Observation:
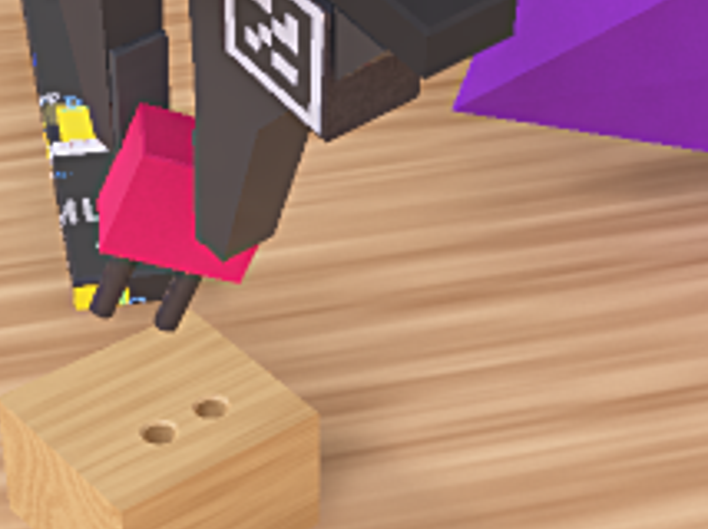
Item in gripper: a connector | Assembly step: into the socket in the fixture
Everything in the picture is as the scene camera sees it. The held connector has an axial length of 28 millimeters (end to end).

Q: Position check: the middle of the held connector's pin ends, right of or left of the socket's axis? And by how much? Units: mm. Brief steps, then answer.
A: Tip at (133, 316), socket at (185, 419)
Gap along the axis ≈ 19.5 mm
Pushed straight in, it lands at (143, 440)
Its miss has a component of 43.9 px left
Scale that way ≈ 8.02 px/mm
Offset = 43.9 / 8.02 = 5.5 mm
Answer: 5.5 mm left

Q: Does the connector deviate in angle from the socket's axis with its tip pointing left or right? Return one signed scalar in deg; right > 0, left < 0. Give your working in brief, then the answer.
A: Tip at (133, 316)
20 mm back along its center line: (189, 198)
If it were straight, that would be at (123, 177)
The difference has a component of 64.4 px right
At about 8.8 px/mm, that's 64.4 / 8.8 = 7.3 mm
Its back end leans asin(7.3 / 20) = 21° that way, so its tip points left
Answer: -21

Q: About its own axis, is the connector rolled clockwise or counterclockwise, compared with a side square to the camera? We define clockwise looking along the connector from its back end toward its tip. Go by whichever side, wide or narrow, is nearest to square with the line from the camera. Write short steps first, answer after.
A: Across its tip, its midline runs from (89, 306) to (177, 325)
Square to the camera, that would run from (91, 296) to (175, 335)
So it's rolled about 19° counterclockwise
Answer: counterclockwise

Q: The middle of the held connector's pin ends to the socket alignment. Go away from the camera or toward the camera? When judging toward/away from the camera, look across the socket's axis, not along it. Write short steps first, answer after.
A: Tip at (133, 316), socket at (185, 419)
Gap along the axis ≈ 19.5 mm
Pushed straight in, it lands at (143, 440)
Its miss has a component of 18.3 px toward the camera
Scale that way ≈ 5.07 px/mm
Offset = 18.3 / 5.07 = 3.6 mm
Answer: away

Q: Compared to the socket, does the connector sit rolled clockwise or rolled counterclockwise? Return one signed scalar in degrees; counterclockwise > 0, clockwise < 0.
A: -32

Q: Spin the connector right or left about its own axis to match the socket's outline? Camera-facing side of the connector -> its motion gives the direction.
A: right

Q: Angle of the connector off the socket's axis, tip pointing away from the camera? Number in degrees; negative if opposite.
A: 8

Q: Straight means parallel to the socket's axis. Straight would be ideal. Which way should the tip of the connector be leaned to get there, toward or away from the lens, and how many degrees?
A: Toward the lens, 8°

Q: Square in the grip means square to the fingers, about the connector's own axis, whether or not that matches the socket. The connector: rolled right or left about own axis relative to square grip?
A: left

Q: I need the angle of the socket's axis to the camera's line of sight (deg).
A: 50

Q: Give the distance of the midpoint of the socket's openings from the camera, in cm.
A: 30.6 cm

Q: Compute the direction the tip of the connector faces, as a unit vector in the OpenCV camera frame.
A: [-0.42, 0.65, 0.63]

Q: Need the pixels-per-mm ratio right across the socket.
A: 8.0
